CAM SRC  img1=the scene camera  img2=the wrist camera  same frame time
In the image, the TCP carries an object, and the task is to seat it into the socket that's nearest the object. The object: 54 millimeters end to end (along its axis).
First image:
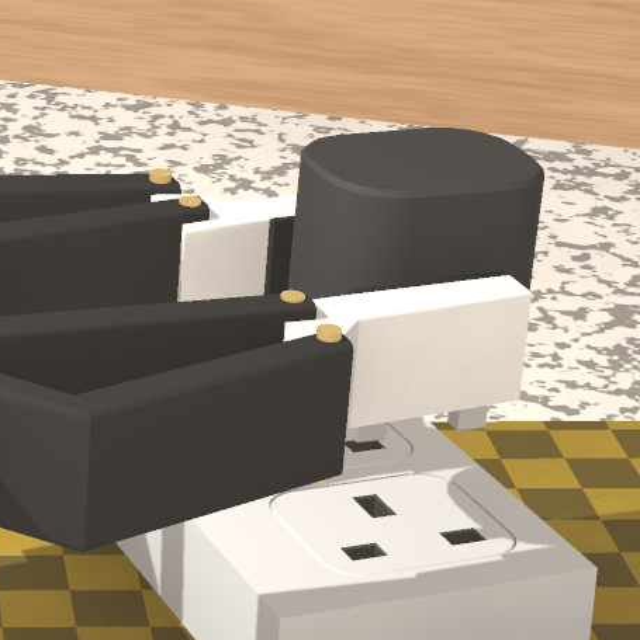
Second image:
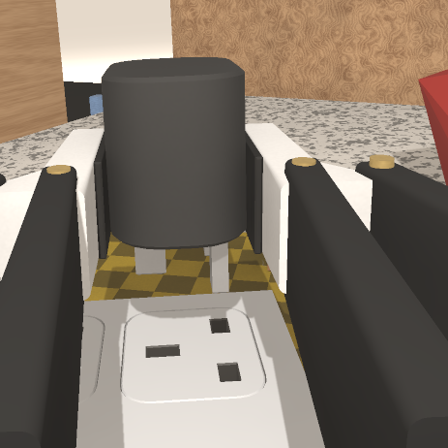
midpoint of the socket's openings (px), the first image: [391, 522]
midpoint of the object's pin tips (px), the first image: [394, 411]
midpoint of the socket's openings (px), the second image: [189, 349]
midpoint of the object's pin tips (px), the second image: [179, 270]
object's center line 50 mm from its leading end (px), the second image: [172, 83]

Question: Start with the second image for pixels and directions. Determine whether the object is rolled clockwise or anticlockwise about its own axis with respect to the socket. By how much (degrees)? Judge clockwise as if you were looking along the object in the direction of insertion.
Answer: 0°

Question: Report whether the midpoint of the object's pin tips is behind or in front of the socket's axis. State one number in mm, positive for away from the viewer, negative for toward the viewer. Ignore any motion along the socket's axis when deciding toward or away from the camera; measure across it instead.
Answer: -0.6

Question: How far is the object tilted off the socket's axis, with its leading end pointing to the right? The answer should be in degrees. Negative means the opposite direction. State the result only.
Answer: -1

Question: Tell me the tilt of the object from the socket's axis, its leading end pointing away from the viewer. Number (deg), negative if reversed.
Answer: -1
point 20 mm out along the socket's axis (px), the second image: [186, 283]
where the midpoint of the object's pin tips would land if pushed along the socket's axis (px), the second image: [183, 350]
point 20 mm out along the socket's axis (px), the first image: [398, 433]
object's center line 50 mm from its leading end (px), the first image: [420, 179]
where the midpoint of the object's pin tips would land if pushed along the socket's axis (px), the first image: [385, 519]
